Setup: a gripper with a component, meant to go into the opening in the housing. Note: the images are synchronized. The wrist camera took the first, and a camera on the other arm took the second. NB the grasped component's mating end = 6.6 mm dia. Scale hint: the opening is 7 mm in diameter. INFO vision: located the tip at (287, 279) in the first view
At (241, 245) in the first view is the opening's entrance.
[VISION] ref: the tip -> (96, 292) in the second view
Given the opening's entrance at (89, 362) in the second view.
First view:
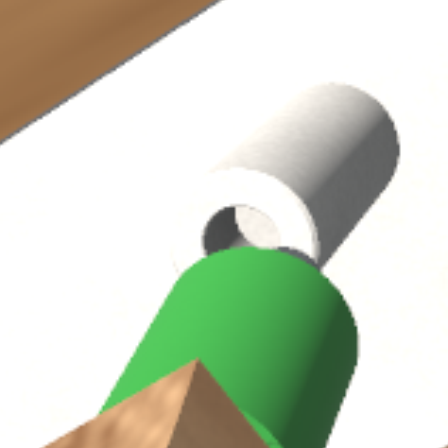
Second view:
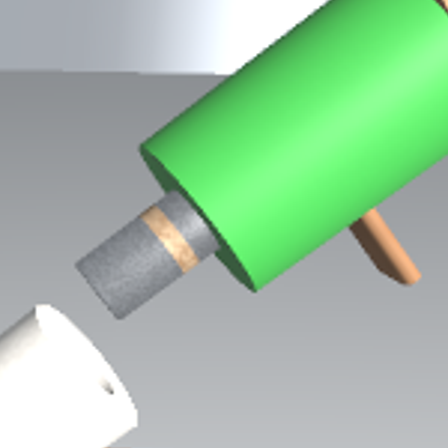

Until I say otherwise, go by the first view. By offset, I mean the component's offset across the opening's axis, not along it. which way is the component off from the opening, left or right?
right

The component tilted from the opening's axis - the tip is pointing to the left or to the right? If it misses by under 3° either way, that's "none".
none

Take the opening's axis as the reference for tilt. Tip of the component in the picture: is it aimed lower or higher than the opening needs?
higher

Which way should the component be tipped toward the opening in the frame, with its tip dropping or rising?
dropping

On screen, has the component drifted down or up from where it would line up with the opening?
Down

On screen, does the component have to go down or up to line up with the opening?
Up

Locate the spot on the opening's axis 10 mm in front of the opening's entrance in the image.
(210, 277)

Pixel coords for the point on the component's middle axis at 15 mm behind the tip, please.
(247, 362)

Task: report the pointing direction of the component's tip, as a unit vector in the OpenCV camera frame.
[0.12, -0.43, 0.89]

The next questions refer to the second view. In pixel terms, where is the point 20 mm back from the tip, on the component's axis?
(286, 151)

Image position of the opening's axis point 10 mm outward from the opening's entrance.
(182, 292)

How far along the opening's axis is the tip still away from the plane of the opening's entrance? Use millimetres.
3.9 mm

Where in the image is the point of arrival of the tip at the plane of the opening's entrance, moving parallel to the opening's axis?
(62, 319)

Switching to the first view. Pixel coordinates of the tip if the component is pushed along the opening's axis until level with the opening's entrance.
(298, 266)

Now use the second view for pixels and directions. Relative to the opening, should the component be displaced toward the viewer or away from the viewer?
Toward the viewer
